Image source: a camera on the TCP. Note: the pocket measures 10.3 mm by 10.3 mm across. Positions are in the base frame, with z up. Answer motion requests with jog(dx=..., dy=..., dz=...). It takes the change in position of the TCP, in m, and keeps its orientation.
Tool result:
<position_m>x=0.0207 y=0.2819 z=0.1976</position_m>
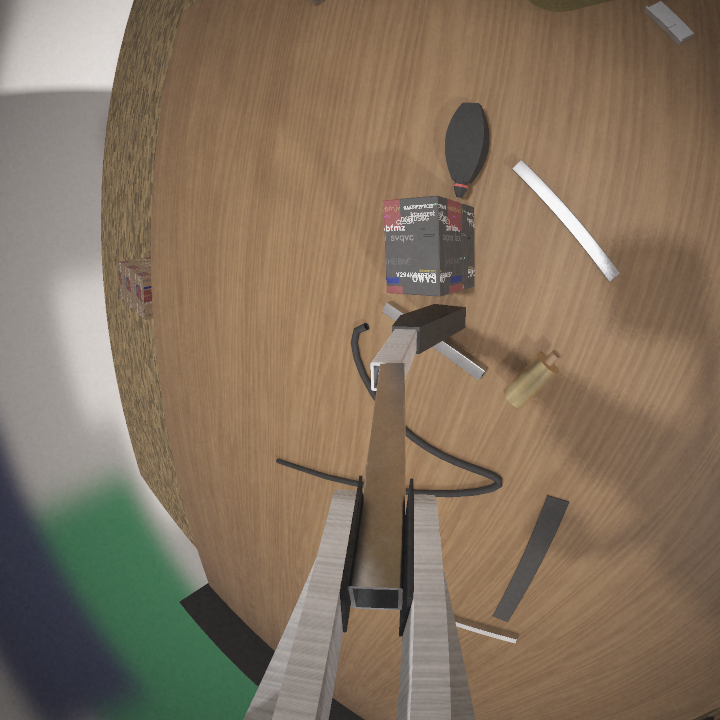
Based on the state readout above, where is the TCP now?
x=0.0207 y=0.2819 z=0.1976
